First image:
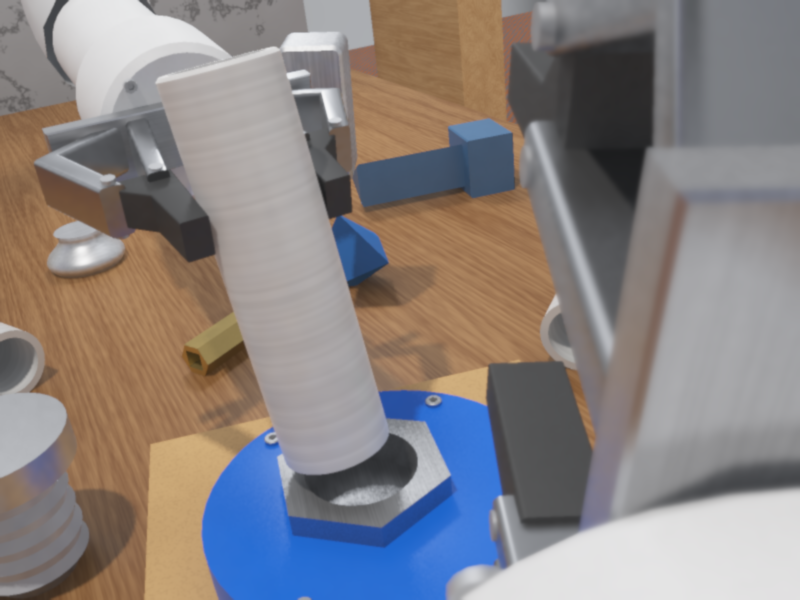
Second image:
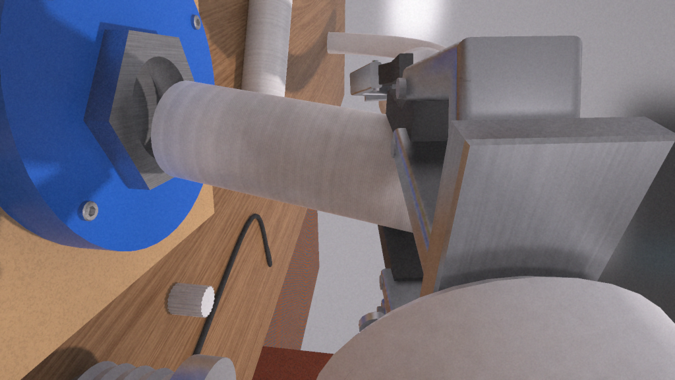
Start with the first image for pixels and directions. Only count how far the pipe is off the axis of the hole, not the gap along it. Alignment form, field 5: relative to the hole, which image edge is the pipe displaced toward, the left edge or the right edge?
Left edge
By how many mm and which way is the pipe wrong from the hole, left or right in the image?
7 mm left
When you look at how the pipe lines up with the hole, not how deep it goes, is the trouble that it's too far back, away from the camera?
Yes
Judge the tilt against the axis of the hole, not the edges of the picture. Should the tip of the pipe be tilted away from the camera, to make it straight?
Yes
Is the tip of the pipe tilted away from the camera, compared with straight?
No
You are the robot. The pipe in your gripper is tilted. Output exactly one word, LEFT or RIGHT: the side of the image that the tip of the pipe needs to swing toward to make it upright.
LEFT
